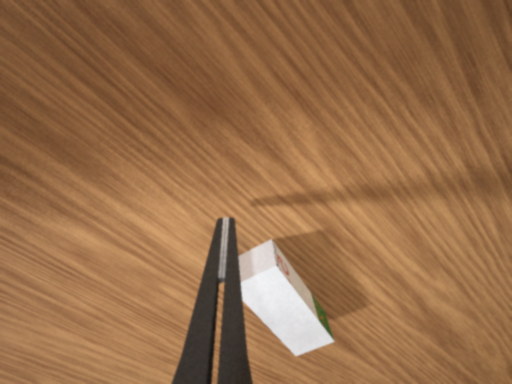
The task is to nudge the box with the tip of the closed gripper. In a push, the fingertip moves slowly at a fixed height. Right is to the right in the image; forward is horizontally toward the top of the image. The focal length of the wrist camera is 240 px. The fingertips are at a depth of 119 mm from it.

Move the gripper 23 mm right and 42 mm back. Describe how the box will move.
It slides along with almost no turn.

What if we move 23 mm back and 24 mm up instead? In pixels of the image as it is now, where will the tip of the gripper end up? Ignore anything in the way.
[225, 293]
